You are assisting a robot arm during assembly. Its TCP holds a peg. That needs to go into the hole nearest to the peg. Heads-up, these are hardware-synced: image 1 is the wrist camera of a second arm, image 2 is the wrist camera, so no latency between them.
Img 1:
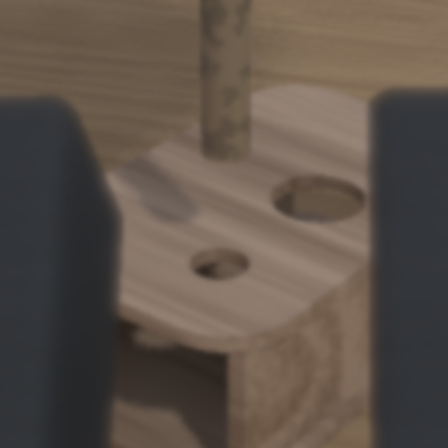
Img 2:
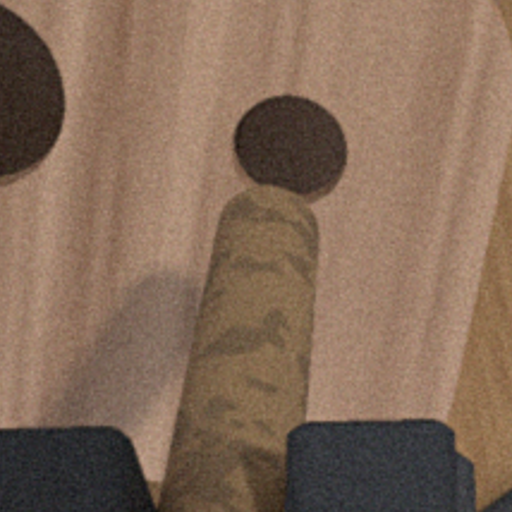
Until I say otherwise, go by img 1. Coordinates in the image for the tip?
[225, 151]
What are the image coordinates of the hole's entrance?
[219, 263]
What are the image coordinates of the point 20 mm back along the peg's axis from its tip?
[225, 23]
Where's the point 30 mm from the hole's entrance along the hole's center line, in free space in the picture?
[220, 82]
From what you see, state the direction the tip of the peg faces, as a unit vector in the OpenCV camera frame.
[-0.07, 0.86, 0.51]
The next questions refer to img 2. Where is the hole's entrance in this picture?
[289, 152]
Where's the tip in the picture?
[268, 235]
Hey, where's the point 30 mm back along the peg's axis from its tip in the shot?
[238, 443]
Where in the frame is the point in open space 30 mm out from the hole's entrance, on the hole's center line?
[264, 310]
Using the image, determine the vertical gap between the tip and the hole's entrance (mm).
19.0 mm
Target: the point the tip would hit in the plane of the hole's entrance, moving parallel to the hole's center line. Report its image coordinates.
[283, 143]
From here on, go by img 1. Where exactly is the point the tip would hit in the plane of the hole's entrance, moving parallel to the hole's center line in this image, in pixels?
[225, 263]
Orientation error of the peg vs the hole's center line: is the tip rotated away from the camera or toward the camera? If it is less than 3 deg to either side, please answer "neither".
neither
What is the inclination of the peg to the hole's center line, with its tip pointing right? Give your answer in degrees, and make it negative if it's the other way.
0.2
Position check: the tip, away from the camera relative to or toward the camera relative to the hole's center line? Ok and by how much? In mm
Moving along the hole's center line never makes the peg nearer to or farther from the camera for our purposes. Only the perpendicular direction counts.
0.0 mm
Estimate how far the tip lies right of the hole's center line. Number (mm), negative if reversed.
0.8
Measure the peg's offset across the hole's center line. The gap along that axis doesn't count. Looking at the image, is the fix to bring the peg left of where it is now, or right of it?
The fix is to bring it left.
